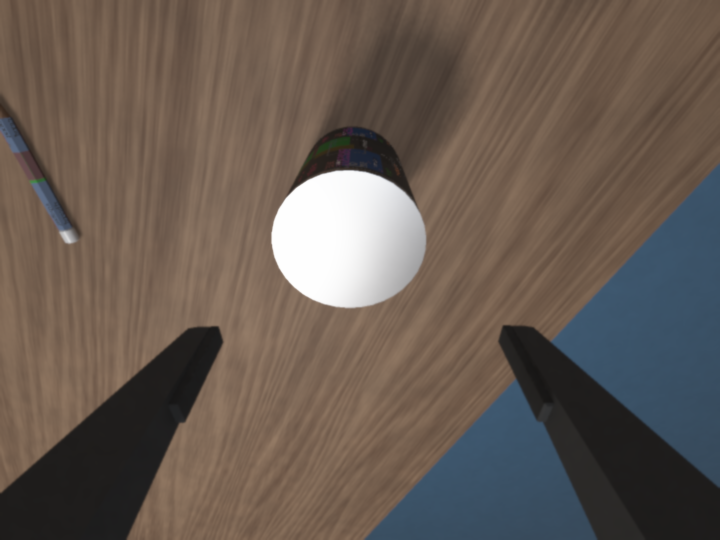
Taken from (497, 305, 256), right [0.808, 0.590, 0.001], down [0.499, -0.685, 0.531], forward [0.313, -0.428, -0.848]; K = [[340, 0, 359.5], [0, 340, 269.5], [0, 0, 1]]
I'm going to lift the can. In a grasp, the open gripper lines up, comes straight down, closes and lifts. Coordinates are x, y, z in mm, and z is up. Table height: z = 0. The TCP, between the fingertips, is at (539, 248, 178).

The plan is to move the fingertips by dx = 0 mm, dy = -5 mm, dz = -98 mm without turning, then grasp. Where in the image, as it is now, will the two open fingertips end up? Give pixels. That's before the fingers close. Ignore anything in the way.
(277, 217) and (430, 217)

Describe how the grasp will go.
It's held firmly, and lifts cleanly.

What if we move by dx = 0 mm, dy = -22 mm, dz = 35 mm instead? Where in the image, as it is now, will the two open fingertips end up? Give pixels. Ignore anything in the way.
(137, 482) and (480, 481)

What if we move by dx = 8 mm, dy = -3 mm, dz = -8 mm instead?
(248, 334) and (500, 334)

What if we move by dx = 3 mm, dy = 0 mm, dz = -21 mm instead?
(250, 297) and (485, 296)

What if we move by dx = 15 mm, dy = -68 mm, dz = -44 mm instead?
(224, 367) and (389, 366)

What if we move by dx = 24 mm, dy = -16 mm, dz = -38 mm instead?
(287, 318) and (478, 318)

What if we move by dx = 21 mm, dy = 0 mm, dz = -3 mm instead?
(283, 354) and (538, 353)

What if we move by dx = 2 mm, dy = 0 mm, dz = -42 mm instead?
(262, 265) and (467, 264)
